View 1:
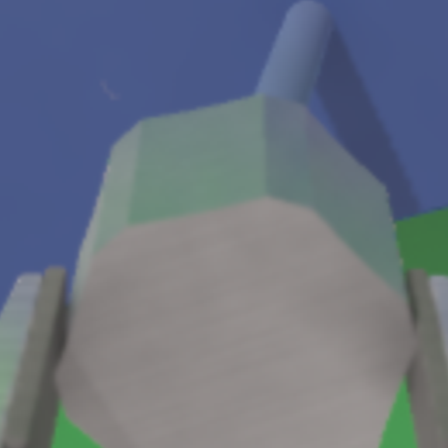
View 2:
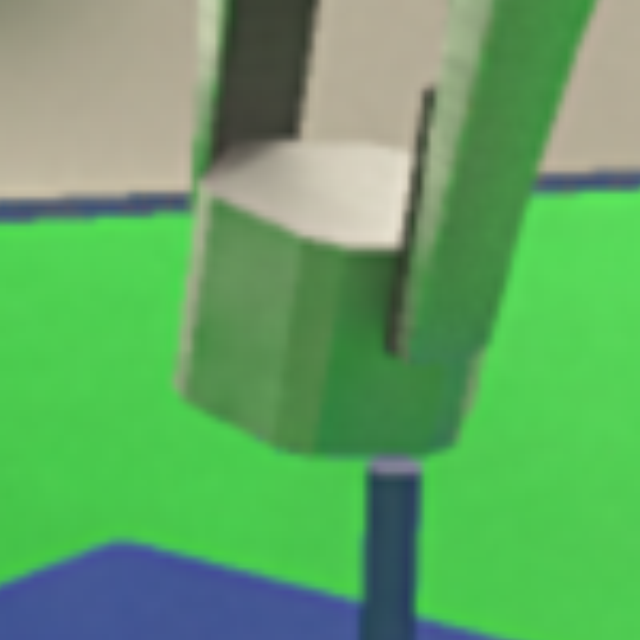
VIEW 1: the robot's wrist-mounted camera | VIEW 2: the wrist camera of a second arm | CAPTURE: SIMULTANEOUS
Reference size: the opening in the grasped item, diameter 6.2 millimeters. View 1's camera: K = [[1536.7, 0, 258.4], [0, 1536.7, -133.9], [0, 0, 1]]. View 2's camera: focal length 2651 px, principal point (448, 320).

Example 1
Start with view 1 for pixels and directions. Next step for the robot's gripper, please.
Swing the grasped item's rear end 9.1° to the left and 3.2° further from the camera, pivoting on its leading end. Move the grasped item 7.8 mm nearer to the camera. Then push it straight on.
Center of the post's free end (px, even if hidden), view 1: (269, 134)
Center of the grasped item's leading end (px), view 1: (236, 236)
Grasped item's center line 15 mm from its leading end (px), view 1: (235, 317)
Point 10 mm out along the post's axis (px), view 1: (253, 177)
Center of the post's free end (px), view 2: (395, 466)
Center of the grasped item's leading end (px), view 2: (326, 395)
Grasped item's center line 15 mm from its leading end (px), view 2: (347, 257)
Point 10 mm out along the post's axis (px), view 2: (399, 372)
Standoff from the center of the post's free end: 8.0 mm
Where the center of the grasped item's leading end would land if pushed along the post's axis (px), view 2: (323, 471)
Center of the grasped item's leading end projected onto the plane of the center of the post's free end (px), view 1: (249, 199)
